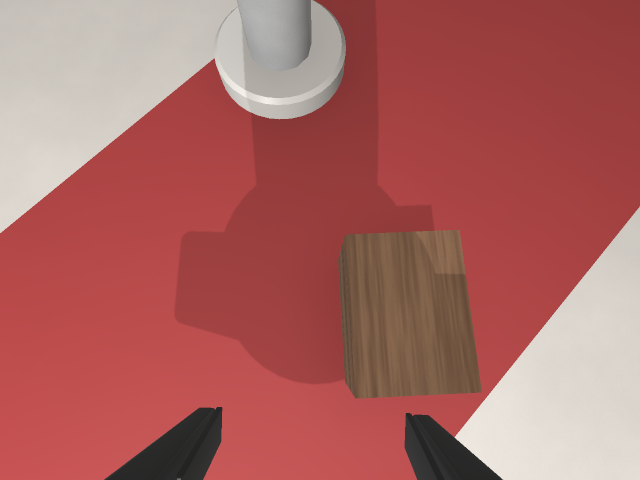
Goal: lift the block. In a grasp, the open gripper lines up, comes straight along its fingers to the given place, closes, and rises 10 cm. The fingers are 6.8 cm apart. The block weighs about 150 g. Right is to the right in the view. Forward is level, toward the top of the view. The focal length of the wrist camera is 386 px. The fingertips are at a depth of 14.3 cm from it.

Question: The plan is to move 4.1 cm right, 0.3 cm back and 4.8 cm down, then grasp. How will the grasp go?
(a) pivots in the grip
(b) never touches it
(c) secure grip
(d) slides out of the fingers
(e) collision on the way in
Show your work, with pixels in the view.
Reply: Open fingertips: [328, 408] and [466, 413]
Their height above the table: 3.6 cm
Way in: clear.
Between the pads: nothing. They close 0.3 cm to the side of it.
Answer: b

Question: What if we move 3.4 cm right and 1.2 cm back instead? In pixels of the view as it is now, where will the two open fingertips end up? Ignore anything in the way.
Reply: [312, 458] and [498, 465]

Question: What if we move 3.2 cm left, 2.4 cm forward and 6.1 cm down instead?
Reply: [192, 350] and [318, 355]
